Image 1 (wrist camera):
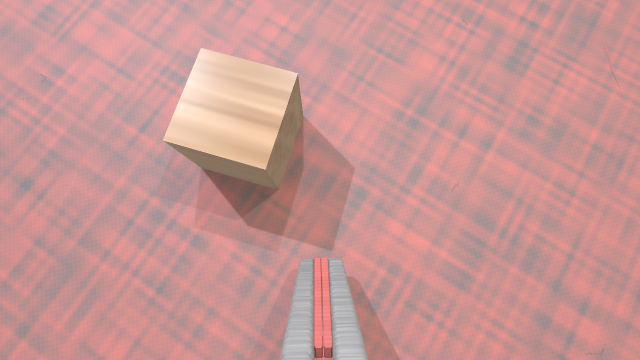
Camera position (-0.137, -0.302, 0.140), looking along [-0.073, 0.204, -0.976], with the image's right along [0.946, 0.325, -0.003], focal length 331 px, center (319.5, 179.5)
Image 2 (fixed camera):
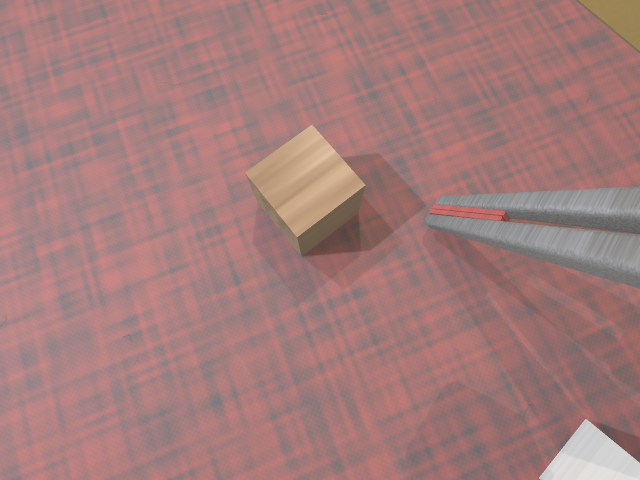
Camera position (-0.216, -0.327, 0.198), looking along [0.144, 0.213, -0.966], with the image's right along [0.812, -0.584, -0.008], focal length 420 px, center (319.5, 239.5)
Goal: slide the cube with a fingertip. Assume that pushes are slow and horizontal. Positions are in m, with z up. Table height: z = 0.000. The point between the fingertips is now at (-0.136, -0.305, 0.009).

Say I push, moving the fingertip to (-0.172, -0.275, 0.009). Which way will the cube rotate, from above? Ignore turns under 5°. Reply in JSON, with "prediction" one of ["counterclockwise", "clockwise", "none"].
{"prediction": "none"}
